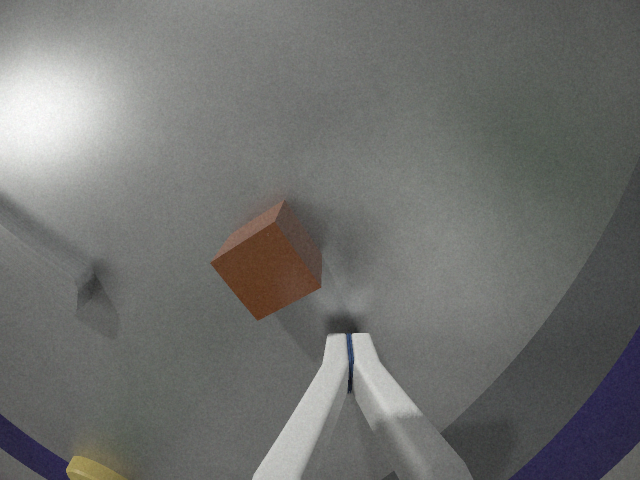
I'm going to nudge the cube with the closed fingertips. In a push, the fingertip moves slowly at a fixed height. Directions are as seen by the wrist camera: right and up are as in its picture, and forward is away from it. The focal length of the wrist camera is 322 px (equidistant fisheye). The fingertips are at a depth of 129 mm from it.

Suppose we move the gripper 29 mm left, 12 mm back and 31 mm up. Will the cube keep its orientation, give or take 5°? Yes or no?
No
